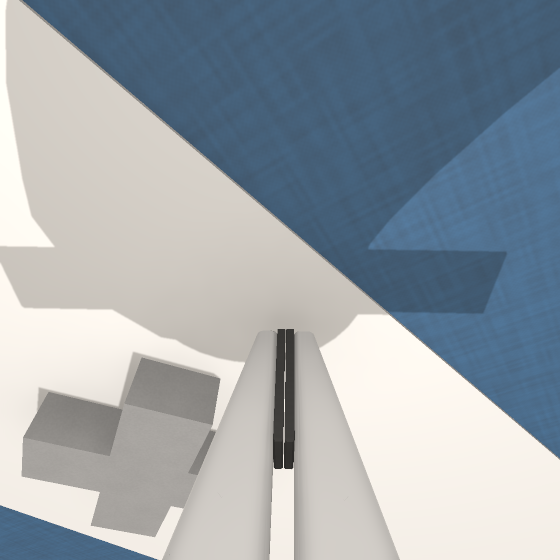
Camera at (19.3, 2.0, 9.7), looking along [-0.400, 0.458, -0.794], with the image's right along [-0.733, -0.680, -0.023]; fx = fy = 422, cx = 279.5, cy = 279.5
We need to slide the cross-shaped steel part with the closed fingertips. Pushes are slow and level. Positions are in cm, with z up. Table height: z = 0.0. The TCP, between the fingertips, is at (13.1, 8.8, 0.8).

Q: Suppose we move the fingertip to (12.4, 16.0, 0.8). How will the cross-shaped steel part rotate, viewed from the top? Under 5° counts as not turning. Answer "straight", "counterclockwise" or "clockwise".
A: straight

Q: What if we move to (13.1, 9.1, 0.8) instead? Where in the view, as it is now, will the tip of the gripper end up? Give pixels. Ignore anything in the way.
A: (279, 347)

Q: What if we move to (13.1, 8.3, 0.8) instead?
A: (297, 334)

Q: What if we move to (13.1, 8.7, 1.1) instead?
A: (287, 348)
